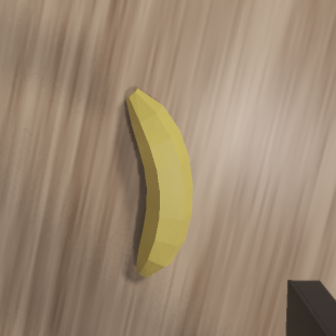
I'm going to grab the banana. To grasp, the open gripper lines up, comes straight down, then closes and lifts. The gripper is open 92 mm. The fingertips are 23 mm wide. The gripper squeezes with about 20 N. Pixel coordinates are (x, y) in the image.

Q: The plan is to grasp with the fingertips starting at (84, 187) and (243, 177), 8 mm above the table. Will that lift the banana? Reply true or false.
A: true
